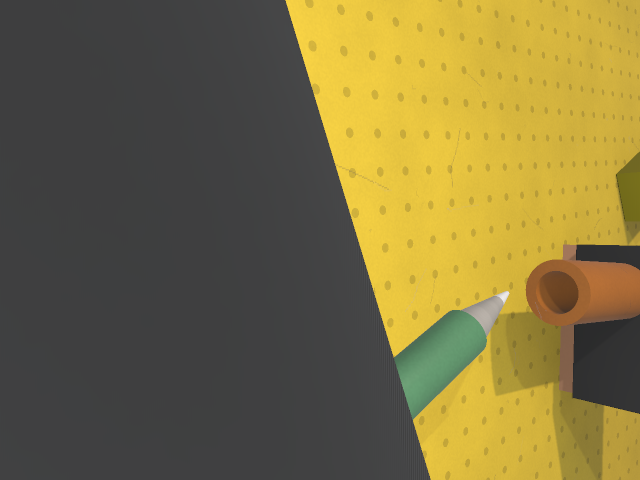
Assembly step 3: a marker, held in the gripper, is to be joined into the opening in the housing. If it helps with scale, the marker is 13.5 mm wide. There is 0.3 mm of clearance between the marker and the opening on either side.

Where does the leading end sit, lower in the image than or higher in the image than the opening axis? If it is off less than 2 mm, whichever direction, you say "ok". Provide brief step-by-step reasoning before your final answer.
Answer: Leading end at (507, 293), opening at (556, 292)
Gap along the axis ≈ 26.0 mm
Pushed straight in, it lands at (550, 292)
Its miss has a component of 0.6 px toward the top of the picture
Scale that way ≈ 3.1 px/mm
Offset = 0.6 / 3.1 = 0.2 mm
So: ok

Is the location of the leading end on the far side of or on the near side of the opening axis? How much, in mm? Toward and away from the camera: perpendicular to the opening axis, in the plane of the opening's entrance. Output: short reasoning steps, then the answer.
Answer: Leading end at (507, 293), opening at (556, 292)
Gap along the axis ≈ 26.0 mm
Pushed straight in, it lands at (550, 292)
Its miss has a component of 6.6 px to the far side
Scale that way ≈ 2.99 px/mm
Offset = 6.6 / 2.99 = 2.2 mm
So: Far side, 2.2 mm

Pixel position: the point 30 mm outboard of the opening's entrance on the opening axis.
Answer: (506, 293)
